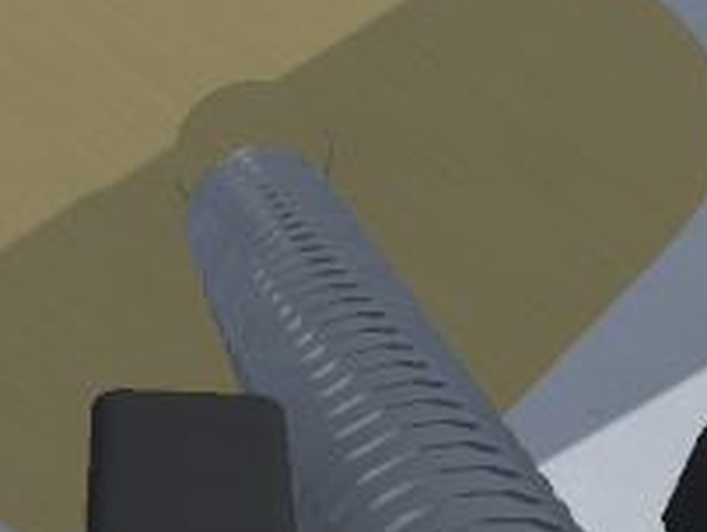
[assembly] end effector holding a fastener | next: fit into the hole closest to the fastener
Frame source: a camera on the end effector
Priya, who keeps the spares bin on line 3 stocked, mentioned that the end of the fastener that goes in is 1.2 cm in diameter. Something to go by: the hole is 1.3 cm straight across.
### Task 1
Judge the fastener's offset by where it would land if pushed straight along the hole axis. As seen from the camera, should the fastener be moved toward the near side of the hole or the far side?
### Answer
near

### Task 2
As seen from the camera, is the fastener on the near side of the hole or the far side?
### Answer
far

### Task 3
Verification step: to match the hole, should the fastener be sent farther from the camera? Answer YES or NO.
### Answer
NO

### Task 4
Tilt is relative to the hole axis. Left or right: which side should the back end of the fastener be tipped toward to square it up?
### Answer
Left

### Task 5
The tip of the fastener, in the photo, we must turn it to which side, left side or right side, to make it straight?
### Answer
right

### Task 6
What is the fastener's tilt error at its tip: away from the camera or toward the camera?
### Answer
The tip is off by 1.9° toward the camera.

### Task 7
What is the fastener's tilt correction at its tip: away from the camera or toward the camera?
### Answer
The tip needs 1.9° away from the camera.

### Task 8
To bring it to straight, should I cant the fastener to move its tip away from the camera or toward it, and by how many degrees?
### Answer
Tip away from the camera, 1.9°

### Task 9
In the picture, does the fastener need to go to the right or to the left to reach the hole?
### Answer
It needs to go to the right.

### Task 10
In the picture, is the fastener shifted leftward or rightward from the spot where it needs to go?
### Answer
It's shifted leftward.

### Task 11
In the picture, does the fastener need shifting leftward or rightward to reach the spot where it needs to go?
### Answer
It needs shifting rightward.
